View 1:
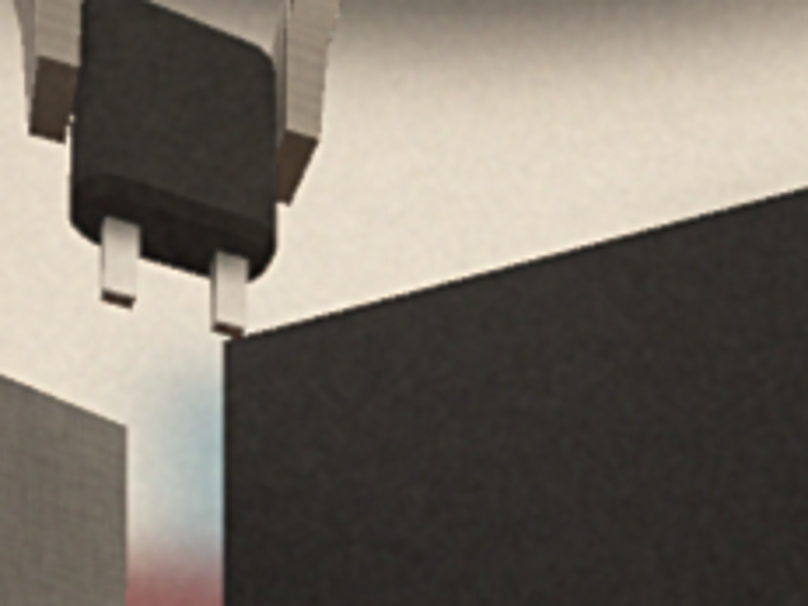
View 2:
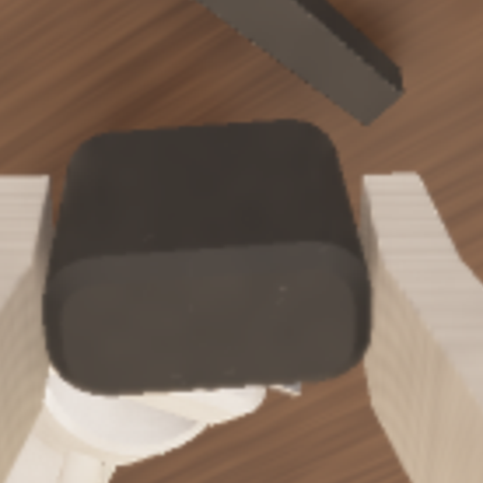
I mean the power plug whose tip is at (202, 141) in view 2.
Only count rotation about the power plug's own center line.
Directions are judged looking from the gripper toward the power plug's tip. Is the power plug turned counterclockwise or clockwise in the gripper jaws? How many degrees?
counterclockwise, 4 deg
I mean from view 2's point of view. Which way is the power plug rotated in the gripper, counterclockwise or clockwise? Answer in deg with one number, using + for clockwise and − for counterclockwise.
-4
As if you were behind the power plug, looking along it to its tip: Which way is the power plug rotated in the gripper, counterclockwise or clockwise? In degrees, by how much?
counterclockwise, 4 deg
